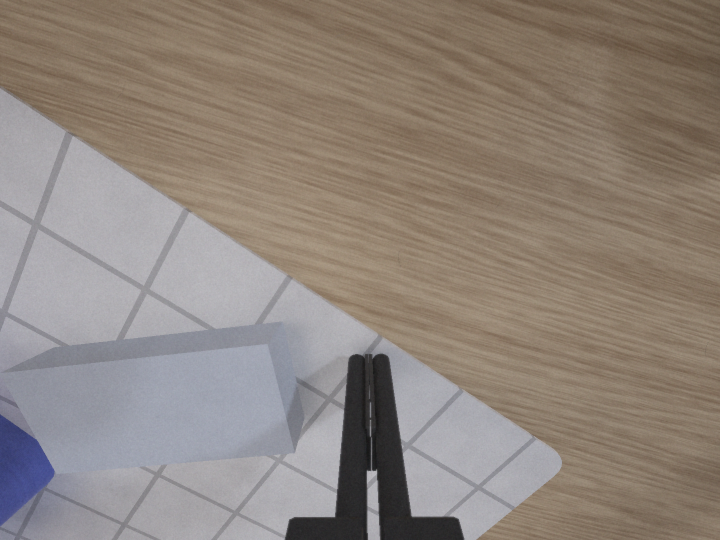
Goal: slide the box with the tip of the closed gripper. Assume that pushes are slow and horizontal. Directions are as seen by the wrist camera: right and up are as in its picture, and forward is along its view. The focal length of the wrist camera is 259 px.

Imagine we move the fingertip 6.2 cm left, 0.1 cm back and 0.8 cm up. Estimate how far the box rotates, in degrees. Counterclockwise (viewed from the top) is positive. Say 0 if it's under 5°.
7
